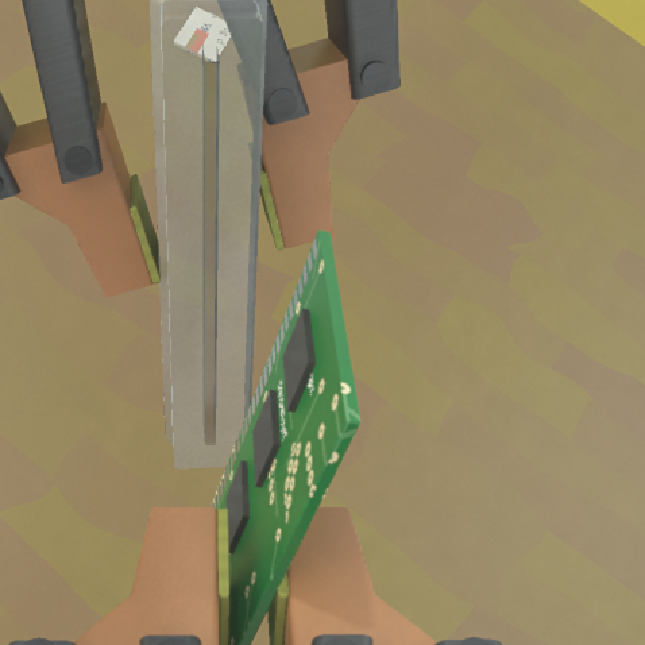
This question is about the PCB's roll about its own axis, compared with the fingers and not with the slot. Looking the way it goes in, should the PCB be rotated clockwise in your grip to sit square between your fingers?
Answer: No

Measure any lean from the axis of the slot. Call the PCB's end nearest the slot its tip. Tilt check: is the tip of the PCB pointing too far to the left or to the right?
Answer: right

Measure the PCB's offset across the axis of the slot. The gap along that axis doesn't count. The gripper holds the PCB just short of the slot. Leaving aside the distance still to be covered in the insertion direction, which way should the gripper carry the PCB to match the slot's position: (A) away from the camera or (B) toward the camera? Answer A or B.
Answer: B

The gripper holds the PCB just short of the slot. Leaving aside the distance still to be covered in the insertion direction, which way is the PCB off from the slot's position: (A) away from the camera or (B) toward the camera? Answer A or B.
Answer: A

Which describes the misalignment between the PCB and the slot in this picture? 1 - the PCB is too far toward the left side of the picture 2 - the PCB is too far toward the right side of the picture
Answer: 2

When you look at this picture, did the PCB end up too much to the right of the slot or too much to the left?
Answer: right

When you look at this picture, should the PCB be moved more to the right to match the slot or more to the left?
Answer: left

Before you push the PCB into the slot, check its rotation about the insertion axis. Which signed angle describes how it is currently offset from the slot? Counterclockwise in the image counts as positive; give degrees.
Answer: -14.5°

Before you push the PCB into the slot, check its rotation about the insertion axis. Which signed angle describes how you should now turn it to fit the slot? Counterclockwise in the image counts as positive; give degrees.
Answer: +14.5°
